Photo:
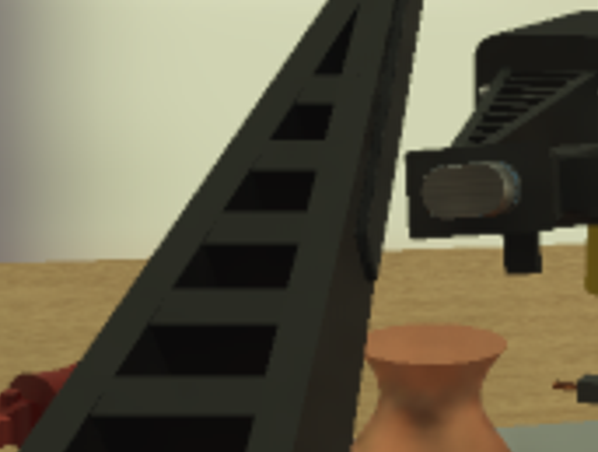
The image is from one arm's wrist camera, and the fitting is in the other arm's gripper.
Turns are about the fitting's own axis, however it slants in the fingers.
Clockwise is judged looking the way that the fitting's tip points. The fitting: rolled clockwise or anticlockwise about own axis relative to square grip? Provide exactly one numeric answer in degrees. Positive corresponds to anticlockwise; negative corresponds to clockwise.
-7

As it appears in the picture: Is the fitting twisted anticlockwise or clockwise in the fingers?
Anticlockwise
